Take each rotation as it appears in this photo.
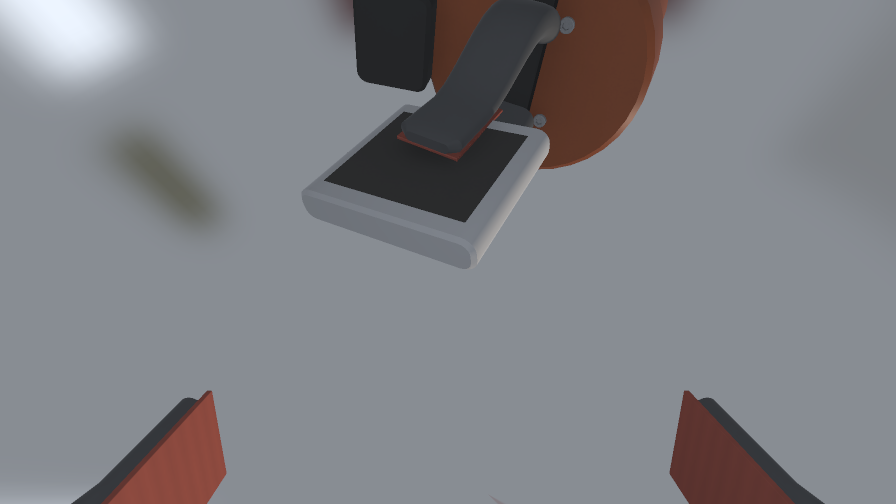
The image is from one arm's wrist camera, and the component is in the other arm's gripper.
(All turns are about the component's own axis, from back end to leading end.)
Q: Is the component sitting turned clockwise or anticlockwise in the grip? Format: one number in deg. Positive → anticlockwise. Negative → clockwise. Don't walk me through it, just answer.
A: 9
